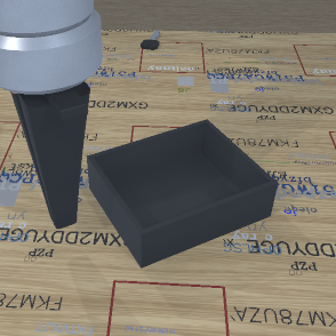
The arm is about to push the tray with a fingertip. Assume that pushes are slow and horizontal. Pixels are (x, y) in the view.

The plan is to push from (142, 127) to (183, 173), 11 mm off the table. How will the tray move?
It slides, and turns clockwise by about 10° (seen from above).
